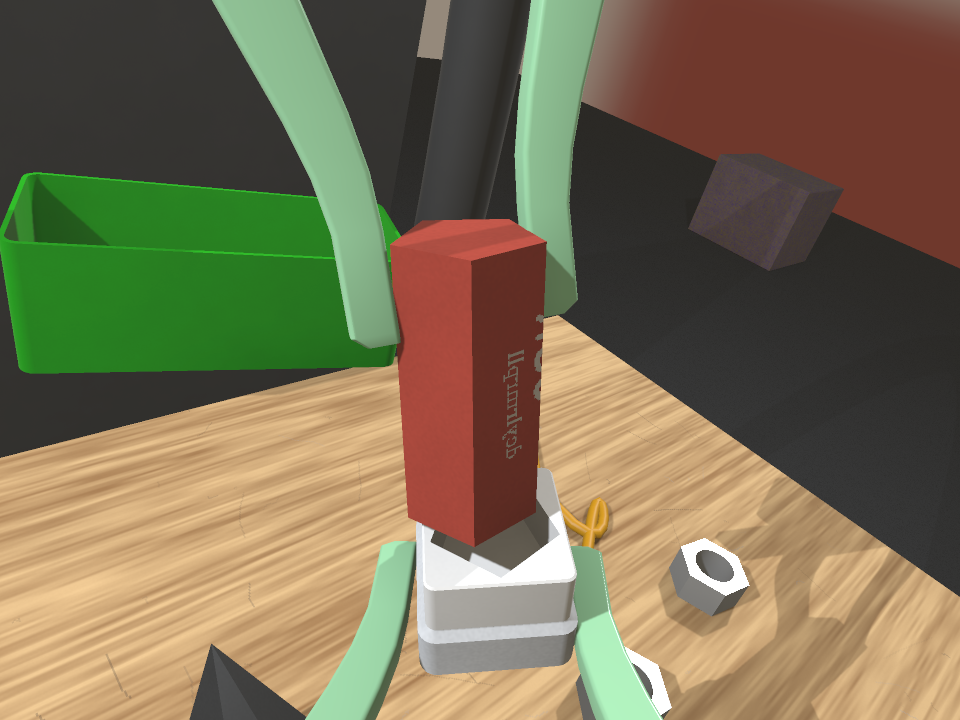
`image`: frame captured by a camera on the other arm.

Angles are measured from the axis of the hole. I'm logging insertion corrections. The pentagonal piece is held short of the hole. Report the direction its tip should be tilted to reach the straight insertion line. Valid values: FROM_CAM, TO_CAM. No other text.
FROM_CAM
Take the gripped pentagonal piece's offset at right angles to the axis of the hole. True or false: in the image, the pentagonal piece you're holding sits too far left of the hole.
True
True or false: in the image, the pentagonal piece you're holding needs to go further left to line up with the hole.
False
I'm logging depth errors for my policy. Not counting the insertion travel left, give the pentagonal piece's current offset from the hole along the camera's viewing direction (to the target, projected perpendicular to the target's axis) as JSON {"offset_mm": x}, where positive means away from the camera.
{"offset_mm": 3}
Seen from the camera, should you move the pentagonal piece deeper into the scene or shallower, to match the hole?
Shallower
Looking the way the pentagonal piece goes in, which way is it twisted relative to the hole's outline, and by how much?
Clockwise, 2°
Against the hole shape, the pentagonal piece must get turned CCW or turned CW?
CCW
